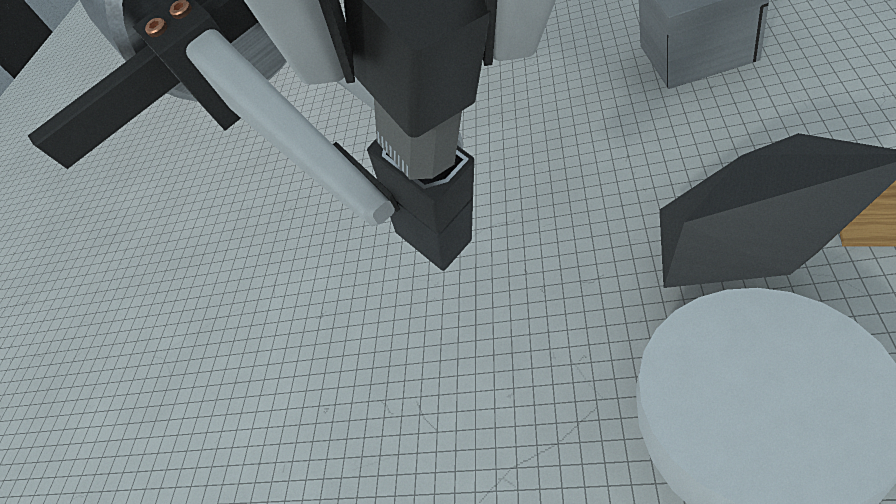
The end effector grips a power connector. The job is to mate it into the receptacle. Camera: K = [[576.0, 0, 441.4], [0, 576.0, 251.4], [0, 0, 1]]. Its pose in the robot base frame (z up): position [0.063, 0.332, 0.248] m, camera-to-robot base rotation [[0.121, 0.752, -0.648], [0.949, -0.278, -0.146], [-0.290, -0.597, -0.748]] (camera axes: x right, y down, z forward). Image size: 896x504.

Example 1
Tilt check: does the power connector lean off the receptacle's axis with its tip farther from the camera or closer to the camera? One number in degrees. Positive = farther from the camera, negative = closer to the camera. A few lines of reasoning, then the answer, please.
Tip at (411, 149)
30 mm back along its center line: (414, 23)
If it were straight, that would be at (392, 45)
The difference has a component of 19.7 px farther from the camera
At about 6.13 px/mm, that's 19.7 / 6.13 = 3.2 mm
Its tail end leans asin(3.2 / 30) = 6° that way, so its tip points closer to the camera
=> -6
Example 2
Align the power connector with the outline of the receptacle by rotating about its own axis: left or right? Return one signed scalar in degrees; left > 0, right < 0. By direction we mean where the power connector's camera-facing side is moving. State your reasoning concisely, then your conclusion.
Across its tip, its midline runs from (393, 160) to (430, 138)
Matched to the receptacle, that would run from (396, 163) to (427, 135)
So it's rolled about 11° left
=> -11
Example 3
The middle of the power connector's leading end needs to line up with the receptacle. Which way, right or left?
Right
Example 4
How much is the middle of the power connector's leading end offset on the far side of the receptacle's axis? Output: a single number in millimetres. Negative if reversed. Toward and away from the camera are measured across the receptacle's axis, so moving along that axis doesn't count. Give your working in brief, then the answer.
Tip at (411, 149), receptacle at (420, 153)
Gap along the axis ≈ 9.5 mm
Pushed straight in, it lands at (416, 171)
Its miss has a component of 17.2 px closer to the camera
Scale that way ≈ 4.49 px/mm
Offset = 17.2 / 4.49 = 3.8 mm
=> -3.8
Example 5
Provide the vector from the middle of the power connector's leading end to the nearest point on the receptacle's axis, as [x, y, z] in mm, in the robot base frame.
[-3.6, 1.7, 1.2]
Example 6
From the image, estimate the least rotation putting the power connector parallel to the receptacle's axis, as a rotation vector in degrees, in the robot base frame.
[6, 6, -4]
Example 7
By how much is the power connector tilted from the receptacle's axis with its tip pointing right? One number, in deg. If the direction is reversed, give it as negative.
-7
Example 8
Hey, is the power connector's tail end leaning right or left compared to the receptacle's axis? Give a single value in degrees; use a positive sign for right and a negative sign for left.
7
